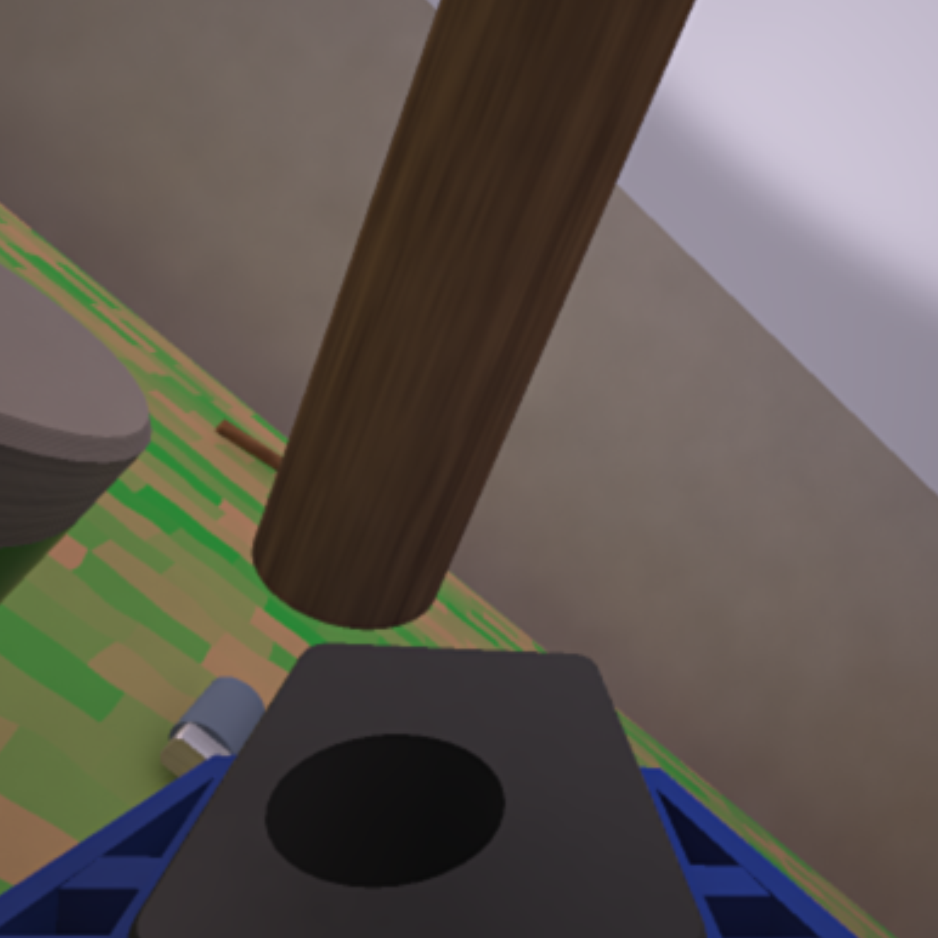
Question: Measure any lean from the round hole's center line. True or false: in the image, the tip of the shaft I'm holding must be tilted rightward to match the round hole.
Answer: True
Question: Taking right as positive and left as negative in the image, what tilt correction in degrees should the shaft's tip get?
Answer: 15°
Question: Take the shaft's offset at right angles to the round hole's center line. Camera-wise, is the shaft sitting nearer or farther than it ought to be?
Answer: farther
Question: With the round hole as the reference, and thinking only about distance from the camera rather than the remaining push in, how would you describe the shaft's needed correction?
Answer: Closer to the camera
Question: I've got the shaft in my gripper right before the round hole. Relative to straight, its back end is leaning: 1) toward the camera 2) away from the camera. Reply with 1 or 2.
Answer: 1
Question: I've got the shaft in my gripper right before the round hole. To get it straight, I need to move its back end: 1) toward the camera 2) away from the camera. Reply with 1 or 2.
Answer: 2
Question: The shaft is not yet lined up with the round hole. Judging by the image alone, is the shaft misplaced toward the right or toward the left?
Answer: Toward the left
